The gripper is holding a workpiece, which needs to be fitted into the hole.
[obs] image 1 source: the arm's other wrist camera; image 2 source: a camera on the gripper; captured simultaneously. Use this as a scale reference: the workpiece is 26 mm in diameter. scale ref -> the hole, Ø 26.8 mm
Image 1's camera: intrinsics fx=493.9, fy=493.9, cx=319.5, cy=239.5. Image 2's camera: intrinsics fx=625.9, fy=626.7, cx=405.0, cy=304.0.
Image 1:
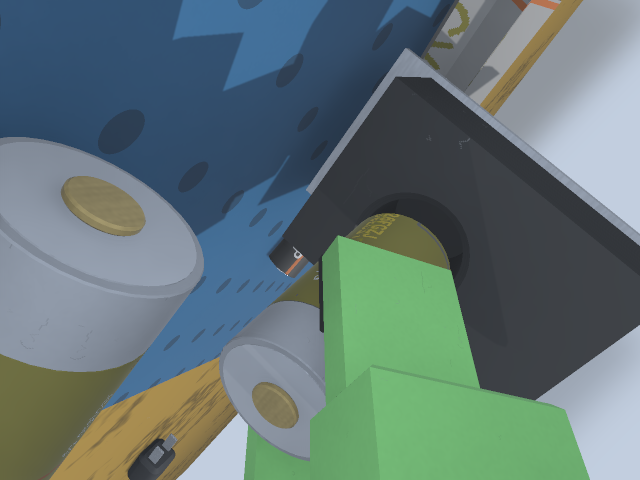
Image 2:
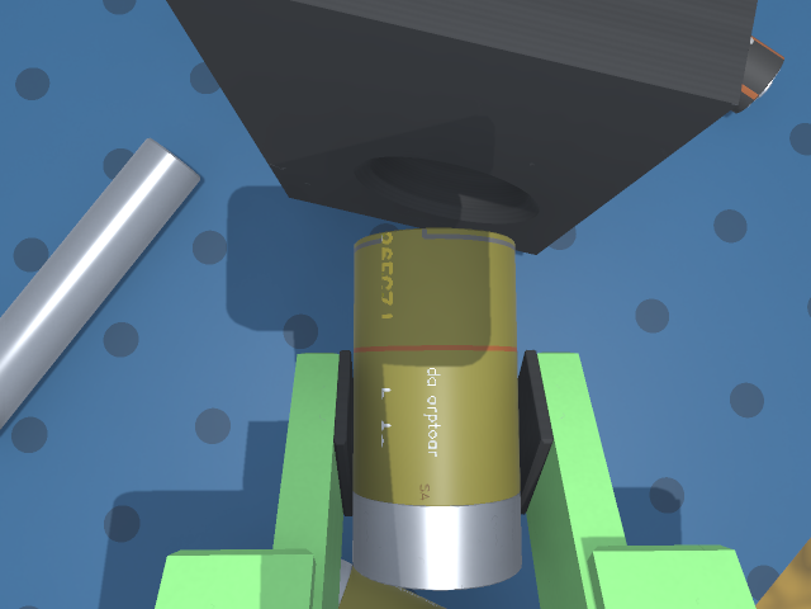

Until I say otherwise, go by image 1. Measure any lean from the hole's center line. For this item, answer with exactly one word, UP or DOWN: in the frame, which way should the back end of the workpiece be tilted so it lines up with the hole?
UP

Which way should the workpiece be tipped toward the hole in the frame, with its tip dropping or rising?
dropping

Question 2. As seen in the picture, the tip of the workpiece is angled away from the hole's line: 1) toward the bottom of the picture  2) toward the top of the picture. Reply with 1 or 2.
2

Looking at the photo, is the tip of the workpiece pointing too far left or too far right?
It's pointing too far right.

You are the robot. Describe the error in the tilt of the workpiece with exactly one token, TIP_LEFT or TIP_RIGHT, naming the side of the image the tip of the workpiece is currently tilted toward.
TIP_RIGHT
